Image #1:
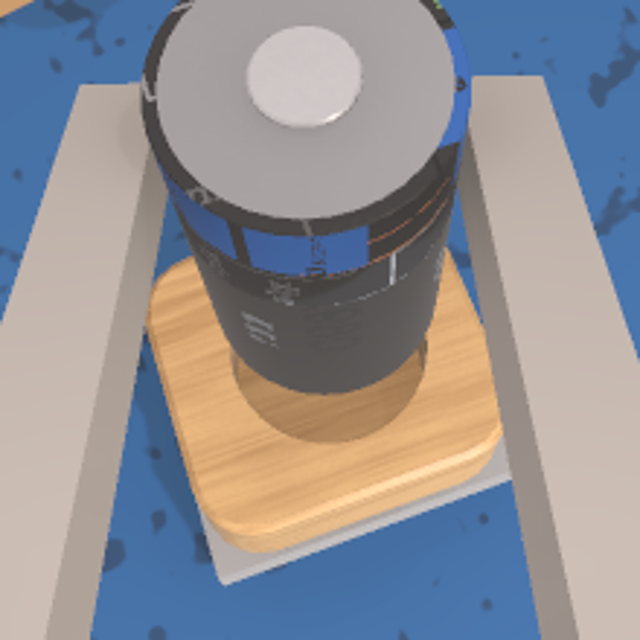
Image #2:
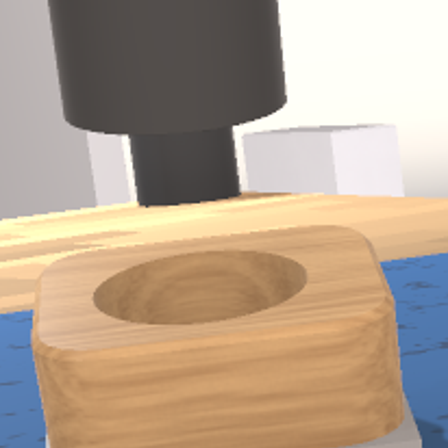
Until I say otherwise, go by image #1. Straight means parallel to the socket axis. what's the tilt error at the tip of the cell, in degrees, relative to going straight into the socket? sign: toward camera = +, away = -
-2°
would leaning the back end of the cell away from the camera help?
yes
